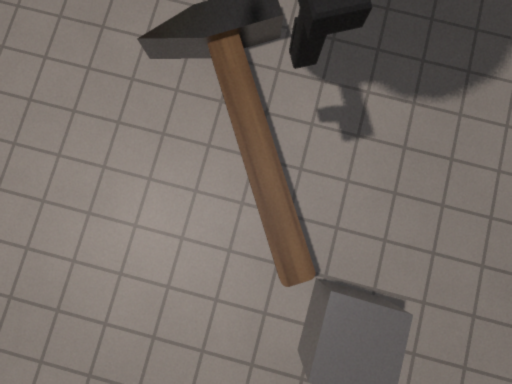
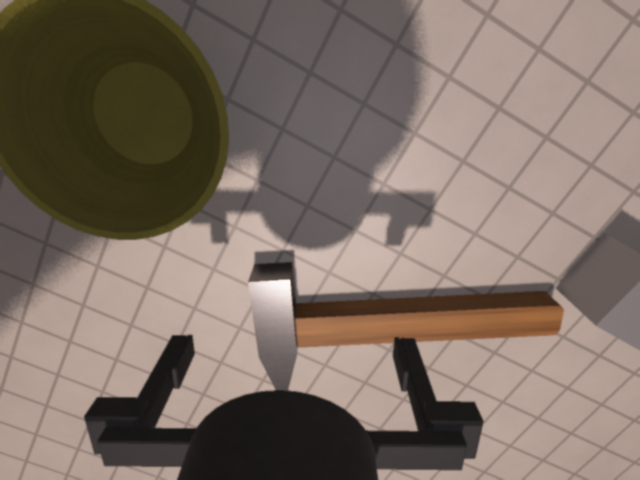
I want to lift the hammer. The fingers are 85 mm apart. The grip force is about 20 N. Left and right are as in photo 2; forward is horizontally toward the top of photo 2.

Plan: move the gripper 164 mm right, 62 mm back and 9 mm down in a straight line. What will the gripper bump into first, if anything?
Nothing
